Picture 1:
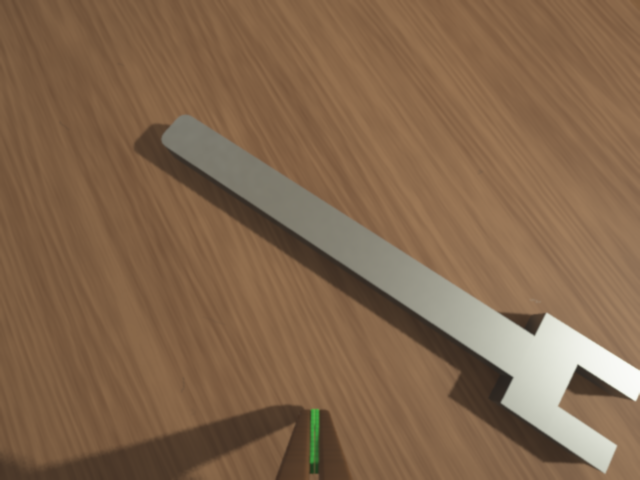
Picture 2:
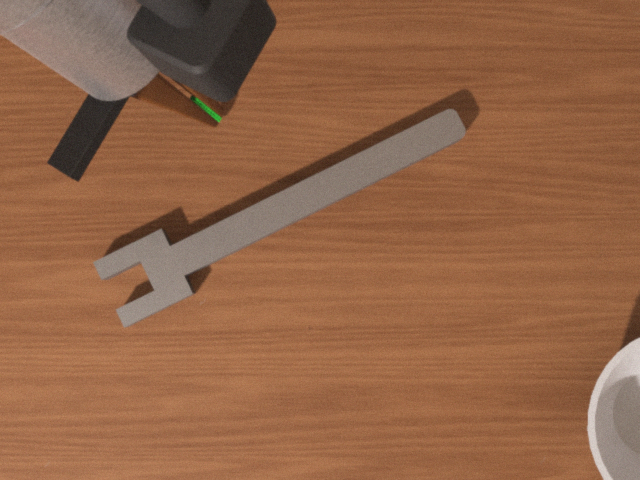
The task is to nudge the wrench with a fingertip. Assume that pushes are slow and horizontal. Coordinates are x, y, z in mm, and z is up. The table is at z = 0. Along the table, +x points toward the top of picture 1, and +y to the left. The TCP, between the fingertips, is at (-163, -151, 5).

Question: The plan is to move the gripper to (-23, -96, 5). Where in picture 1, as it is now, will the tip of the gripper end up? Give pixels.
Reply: (197, 80)

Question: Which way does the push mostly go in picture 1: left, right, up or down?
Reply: up

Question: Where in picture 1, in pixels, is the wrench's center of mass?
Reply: (394, 275)

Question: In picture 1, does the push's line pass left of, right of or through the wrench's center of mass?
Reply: Left of it

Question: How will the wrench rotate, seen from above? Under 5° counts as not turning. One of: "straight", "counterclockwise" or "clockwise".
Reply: clockwise

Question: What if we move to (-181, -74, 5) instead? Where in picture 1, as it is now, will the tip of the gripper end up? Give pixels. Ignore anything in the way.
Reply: (92, 469)

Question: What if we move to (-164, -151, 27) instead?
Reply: (314, 431)

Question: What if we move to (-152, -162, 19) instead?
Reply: (347, 387)
